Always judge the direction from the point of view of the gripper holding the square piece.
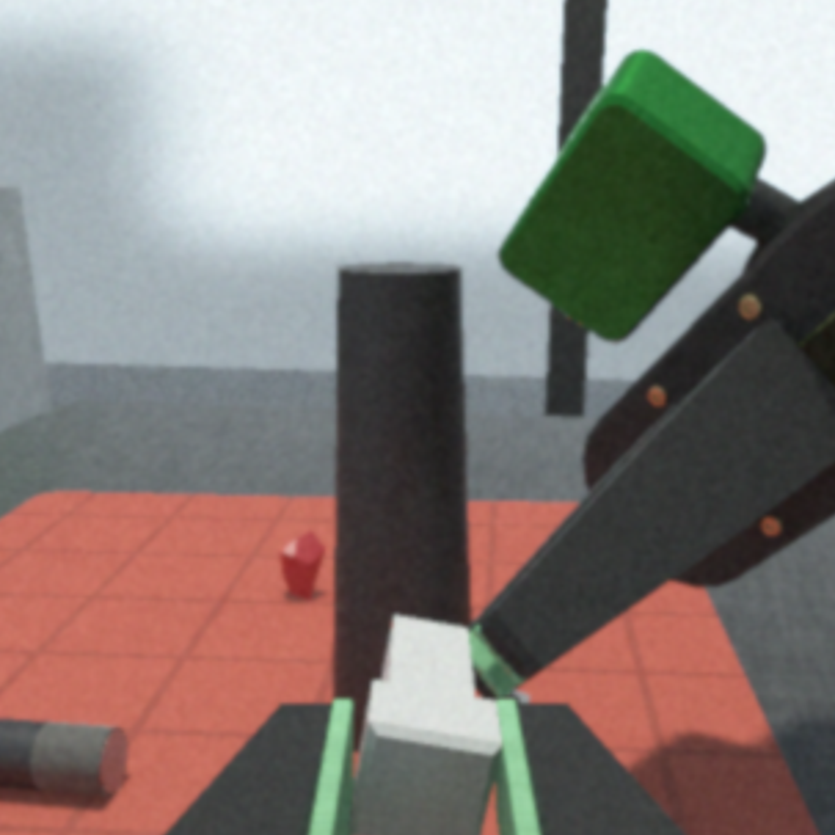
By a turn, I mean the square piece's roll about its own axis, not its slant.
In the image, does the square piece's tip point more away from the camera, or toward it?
away

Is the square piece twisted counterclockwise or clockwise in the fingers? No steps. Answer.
clockwise

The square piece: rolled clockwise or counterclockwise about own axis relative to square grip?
clockwise
